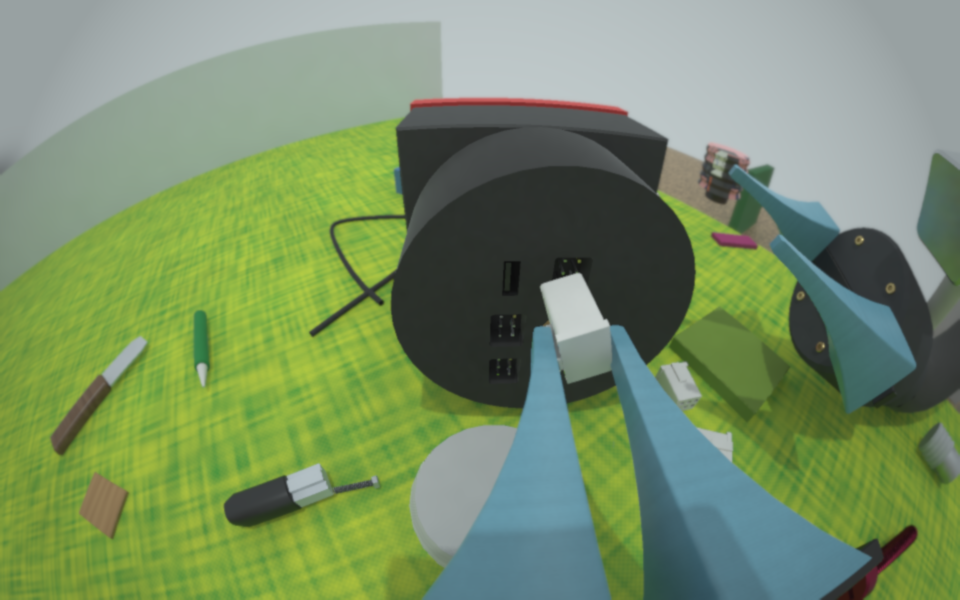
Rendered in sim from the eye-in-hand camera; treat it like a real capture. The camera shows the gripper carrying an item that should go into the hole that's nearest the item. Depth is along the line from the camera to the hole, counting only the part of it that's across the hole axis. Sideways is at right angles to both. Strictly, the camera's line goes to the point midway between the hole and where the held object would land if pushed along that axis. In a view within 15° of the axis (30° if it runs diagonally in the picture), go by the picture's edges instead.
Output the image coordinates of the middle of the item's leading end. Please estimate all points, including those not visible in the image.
(564,298)
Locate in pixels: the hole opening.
(570,278)
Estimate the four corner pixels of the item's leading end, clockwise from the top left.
(539,284), (580,271), (587,311), (549,322)
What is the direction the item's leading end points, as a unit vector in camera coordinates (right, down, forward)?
[-0.08, -0.63, 0.77]
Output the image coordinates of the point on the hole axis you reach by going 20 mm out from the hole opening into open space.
(588,326)
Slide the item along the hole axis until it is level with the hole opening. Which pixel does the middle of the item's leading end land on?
(557,276)
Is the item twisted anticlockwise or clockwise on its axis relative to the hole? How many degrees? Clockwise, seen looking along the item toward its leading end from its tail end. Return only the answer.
anticlockwise, 18 degrees
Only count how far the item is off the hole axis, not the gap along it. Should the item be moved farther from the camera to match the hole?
Yes
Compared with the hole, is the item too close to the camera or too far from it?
Too close
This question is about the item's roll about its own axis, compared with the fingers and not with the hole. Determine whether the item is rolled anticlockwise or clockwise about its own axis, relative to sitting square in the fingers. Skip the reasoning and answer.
anticlockwise
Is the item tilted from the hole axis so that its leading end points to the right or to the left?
left
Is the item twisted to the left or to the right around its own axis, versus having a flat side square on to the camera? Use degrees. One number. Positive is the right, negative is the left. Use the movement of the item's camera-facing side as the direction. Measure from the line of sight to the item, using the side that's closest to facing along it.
7
